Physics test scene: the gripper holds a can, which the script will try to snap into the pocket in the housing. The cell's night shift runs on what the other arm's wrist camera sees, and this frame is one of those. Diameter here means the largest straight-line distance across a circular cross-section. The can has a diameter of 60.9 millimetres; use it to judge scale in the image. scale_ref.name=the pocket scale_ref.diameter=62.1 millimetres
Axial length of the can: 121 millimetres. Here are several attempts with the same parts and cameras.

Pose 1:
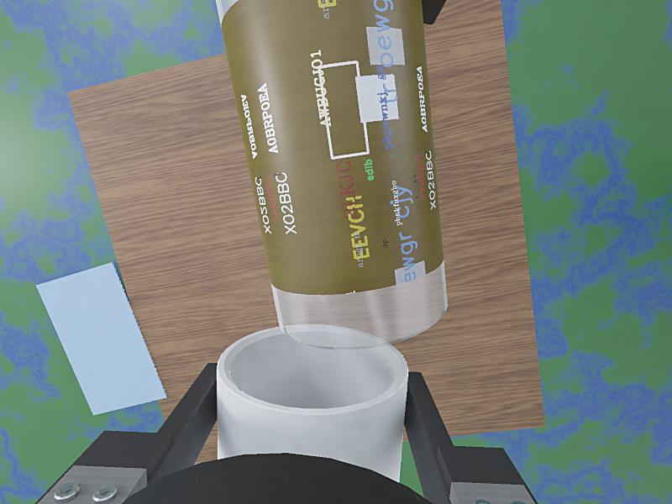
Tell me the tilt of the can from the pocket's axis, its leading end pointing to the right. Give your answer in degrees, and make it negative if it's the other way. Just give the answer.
10.9
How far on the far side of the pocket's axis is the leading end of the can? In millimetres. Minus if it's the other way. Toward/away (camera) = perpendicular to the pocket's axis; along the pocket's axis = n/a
-1
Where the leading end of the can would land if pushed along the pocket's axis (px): (359, 361)

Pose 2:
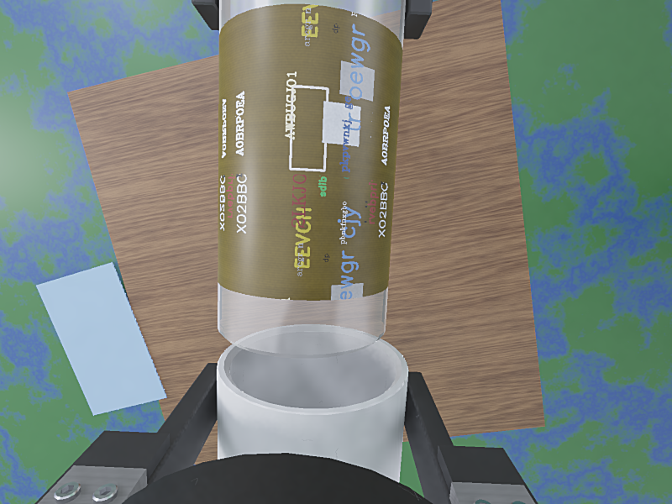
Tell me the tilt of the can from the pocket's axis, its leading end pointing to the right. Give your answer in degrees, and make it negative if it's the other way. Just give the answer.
-0.1
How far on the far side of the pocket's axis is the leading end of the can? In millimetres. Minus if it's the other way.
0
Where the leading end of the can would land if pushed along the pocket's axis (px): (302, 358)

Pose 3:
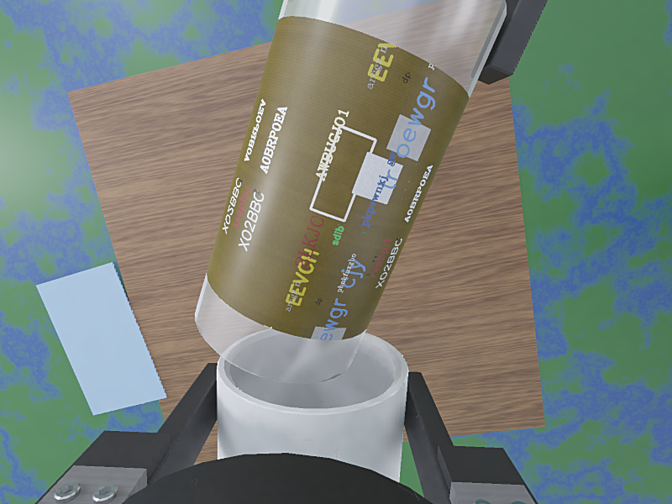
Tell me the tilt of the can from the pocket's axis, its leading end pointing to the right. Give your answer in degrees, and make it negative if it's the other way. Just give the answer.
-17.0
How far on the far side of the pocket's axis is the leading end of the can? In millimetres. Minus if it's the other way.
3
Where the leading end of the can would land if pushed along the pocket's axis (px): (276, 354)

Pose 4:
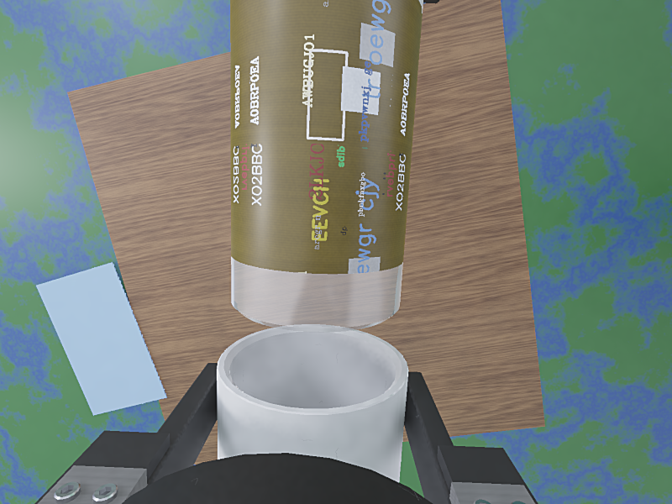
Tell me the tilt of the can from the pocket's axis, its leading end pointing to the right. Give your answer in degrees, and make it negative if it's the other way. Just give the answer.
0.0
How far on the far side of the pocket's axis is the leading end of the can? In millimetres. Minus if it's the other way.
0
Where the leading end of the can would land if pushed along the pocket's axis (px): (314, 357)
